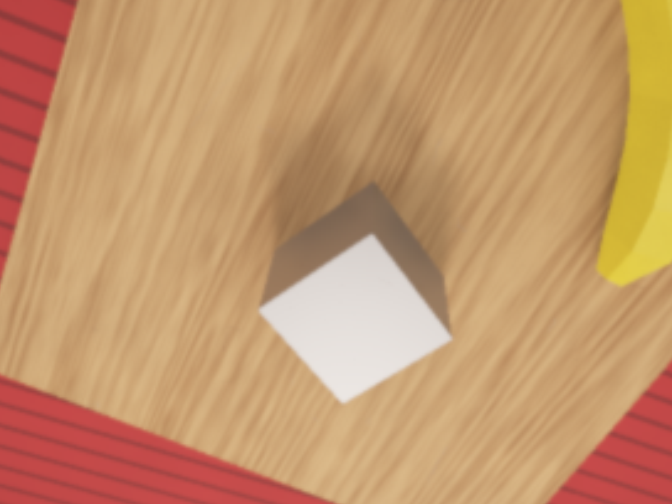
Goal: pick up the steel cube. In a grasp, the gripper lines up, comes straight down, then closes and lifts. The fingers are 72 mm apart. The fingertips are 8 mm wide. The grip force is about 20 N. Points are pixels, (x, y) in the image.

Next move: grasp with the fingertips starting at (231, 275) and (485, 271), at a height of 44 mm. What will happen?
The fingers miss it, and close on air.
